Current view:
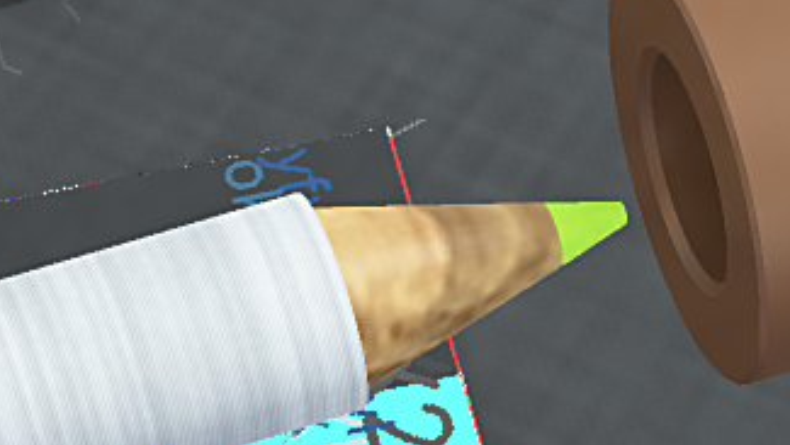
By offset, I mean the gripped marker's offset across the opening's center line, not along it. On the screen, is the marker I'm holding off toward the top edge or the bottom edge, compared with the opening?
bottom

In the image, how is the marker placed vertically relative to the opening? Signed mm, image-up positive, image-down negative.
-1.7 mm

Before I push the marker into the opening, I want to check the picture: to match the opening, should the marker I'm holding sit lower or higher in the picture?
higher

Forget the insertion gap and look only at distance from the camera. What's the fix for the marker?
Move it away from the camera.

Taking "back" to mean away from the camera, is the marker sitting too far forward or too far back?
too far forward

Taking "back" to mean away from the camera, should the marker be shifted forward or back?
back

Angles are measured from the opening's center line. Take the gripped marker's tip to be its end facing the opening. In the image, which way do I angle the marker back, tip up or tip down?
Tip down

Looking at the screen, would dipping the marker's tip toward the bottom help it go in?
Yes

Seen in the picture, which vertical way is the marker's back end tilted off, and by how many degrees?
Down, 2°
